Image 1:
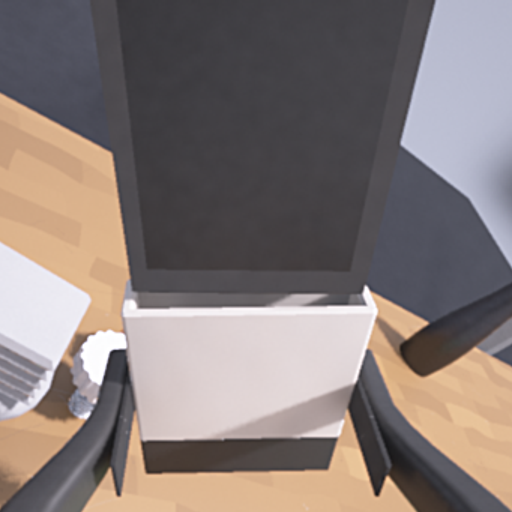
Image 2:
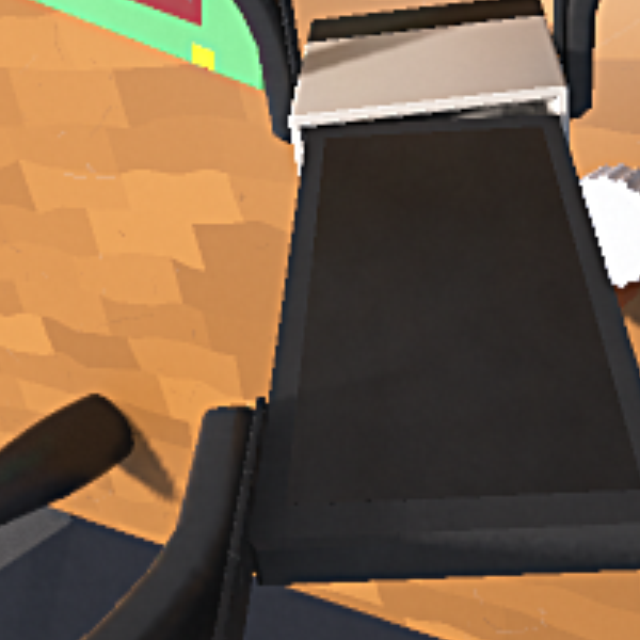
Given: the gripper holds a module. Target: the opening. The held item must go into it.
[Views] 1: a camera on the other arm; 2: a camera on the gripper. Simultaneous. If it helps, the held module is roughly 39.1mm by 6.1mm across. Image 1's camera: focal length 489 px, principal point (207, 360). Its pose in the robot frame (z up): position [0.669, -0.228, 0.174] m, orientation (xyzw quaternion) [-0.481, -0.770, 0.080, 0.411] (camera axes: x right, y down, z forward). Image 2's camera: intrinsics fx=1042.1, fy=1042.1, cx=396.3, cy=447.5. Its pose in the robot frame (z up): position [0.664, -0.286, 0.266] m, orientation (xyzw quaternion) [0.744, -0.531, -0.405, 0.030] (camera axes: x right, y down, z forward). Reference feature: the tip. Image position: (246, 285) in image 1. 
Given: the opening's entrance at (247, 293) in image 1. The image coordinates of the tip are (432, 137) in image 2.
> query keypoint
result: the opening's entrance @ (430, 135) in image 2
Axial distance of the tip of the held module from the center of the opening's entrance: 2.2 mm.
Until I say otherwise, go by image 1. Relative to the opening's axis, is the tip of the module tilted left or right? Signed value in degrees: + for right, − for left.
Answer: 1
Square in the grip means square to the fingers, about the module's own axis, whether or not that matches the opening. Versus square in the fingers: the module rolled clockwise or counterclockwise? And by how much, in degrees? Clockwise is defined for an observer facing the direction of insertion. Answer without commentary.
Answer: Counterclockwise, 4°
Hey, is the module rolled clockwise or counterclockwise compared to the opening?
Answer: Clockwise
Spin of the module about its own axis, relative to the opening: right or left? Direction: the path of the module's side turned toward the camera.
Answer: Left
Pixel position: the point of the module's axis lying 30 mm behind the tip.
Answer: (255, 96)
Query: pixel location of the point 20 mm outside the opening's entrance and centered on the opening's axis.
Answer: (255, 184)
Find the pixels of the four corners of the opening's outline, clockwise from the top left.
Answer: (136, 284), (353, 281), (363, 303), (133, 307)
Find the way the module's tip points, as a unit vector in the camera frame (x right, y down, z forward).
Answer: [0.01, 0.73, 0.68]
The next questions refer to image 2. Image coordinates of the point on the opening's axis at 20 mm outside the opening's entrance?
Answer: (432, 191)
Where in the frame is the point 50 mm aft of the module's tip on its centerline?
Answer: (447, 309)
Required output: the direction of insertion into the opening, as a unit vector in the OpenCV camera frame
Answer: [0.01, -0.64, 0.77]
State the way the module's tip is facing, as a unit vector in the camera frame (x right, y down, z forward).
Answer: [-0.01, -0.64, 0.76]
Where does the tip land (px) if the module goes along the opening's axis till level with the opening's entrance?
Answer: (432, 131)
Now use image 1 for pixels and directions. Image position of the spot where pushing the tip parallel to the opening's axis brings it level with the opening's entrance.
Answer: (245, 295)
